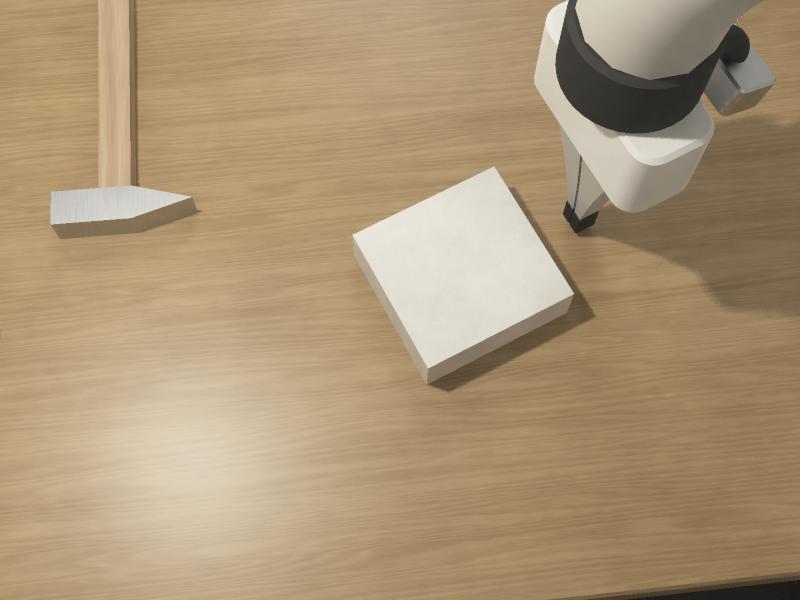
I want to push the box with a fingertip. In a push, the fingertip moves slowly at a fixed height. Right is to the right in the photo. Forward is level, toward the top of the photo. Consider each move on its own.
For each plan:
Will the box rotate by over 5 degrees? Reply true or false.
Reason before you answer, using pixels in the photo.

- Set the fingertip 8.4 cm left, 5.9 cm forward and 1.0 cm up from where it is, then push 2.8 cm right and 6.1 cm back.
Center of mass: (460, 274)
Path: (445, 127) to (490, 214)
Looking along the push, its line passes 3.5 cm left of the center of mass.
Pushing on the left turns it clockwise.
Answer: true

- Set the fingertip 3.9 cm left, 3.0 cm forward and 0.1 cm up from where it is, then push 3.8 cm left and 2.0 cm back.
Center of mass: (460, 274)
Path: (514, 175) to (456, 204)
Looking along the push, its line passes 4.7 cm right of the center of mass.
Pushing on the right turns it counterclockwise.
Answer: true

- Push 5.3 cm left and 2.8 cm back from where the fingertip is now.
Center of mass: (460, 274)
Path: (578, 218) to (495, 260)
Looking along the push, its line passes 0.2 cm right of the center of mass.
That leaves almost no lever to turn it.
Answer: false

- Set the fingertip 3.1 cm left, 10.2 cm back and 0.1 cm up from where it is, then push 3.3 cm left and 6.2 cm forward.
Center of mass: (460, 274)
Path: (535, 373) to (478, 277)
Looking along the push, its line passes 1.1 cm right of the center of mass.
Pushing on the right turns it counterclockwise.
Answer: true

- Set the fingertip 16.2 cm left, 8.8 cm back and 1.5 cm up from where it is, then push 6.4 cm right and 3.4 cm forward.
Center of mass: (460, 274)
Path: (316, 343) to (424, 289)
The line of the push goes through the center of mass.
That leaves almost no lever to turn it.
Answer: false

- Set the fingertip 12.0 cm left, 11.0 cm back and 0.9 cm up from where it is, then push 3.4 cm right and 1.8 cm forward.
Center of mass: (460, 274)
Path: (388, 382) to (444, 353)
Looking along the push, its line passes 4.0 cm right of the center of mass.
Pushing on the right turns it counterclockwise.
Answer: true

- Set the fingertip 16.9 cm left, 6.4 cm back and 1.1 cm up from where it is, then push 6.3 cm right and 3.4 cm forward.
Center of mass: (460, 274)
Path: (306, 307) to (411, 255)
Looking along the push, its line passes 2.5 cm left of the center of mass.
Pushing on the left turns it clockwise.
Answer: true

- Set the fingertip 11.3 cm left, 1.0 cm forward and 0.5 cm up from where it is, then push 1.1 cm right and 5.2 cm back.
Center of mass: (460, 274)
Path: (399, 201) to (417, 277)
Looking along the push, its line passes 2.6 cm right of the center of mass.
Pushing on the right turns it counterclockwise.
Answer: true
